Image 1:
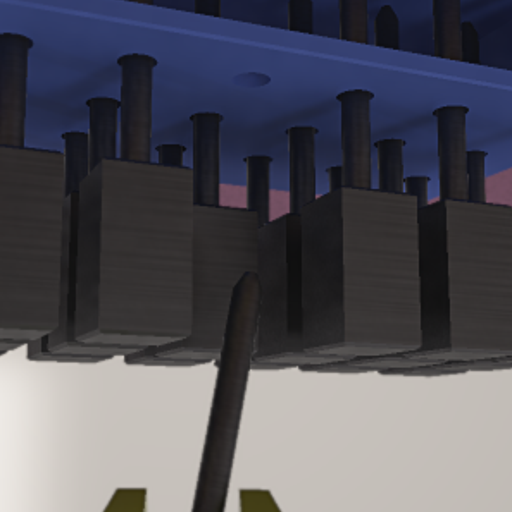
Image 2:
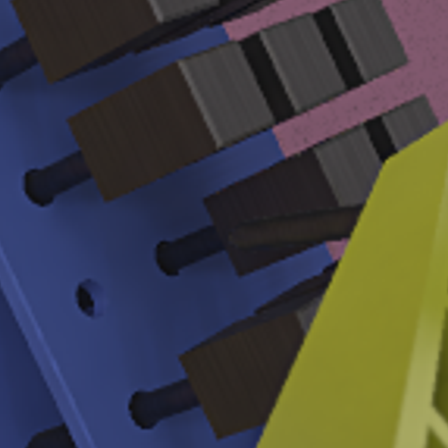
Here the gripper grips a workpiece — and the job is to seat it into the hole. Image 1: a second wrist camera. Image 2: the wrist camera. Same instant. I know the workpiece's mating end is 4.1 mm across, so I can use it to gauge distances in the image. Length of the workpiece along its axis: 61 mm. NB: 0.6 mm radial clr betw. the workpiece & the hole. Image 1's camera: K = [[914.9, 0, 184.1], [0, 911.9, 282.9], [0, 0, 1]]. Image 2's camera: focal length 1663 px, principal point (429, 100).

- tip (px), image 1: (251, 273)
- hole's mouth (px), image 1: (251, 80)
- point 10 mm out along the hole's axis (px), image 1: (251, 149)
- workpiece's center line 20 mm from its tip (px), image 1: (224, 421)
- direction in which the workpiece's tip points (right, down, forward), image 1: [0.19, -0.95, 0.26]
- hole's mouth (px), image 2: (91, 298)
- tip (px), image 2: (232, 237)
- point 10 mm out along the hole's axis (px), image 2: (141, 277)
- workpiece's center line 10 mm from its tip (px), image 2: (294, 229)
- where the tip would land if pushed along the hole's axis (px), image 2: (91, 298)
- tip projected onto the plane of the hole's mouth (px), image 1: (251, 80)
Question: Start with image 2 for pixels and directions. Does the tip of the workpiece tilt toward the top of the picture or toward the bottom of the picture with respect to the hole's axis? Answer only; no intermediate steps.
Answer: up
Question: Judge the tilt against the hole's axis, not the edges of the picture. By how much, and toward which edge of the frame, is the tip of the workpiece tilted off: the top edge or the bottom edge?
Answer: 11.7° toward the top edge
